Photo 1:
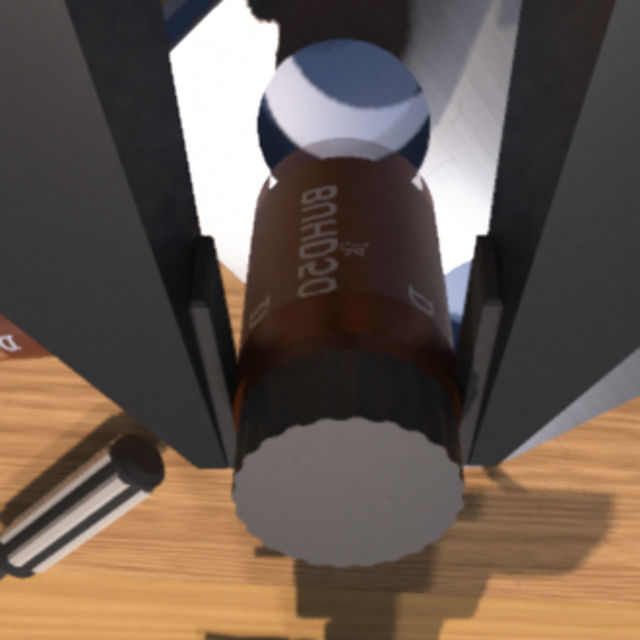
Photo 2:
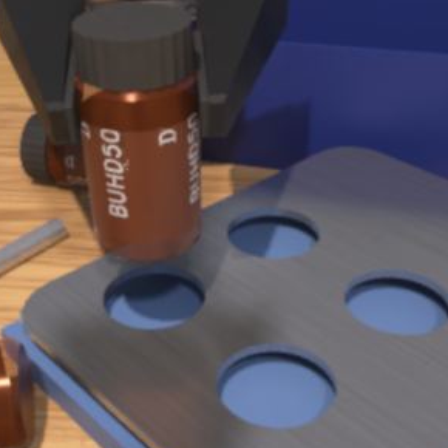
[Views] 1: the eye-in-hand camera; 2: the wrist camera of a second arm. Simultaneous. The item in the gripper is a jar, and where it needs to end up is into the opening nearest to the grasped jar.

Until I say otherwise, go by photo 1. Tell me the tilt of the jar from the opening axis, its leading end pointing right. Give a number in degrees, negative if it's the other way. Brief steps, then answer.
Leading end at (345, 221)
50 mm back along its center line: (347, 430)
If it were straight, that would be at (347, 430)
The difference has a component of 0.0 px left
At about 7.29 px/mm, that's 0.0 / 7.29 = 0.0 mm
Its back end leans asin(0.0 / 50) = 0° that way
Answer: 0
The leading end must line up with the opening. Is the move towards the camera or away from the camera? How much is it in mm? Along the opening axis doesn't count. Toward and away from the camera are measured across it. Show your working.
Photo 1: leading end at (345, 221), opening at (343, 134)
Photo 2: leading end at (149, 235), opening at (154, 295)
Let g be the gap along the axis, d the offset away from photo 1's camera, and s the offset to the right in photo 1
s ≈ 0.0 mm
In photo 1 it looks 13.5 mm out along the axis: 0.46 g + 0.89 d = 13.5
In photo 2 it looks 17.9 mm out along the axis: 0.8 g - 0.61 d - 0.03 s = 17.9
Solving: g = 24.3 mm, d = 2.6 mm
Answer: 2.6 mm towards
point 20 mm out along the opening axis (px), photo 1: (344, 192)
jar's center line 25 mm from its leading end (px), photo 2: (143, 159)
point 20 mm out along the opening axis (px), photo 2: (150, 243)
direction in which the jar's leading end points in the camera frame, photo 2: [0.03, 0.79, 0.61]
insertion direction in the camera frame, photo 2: [0.03, 0.79, 0.61]
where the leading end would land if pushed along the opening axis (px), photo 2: (154, 300)
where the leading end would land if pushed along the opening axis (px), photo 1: (344, 147)
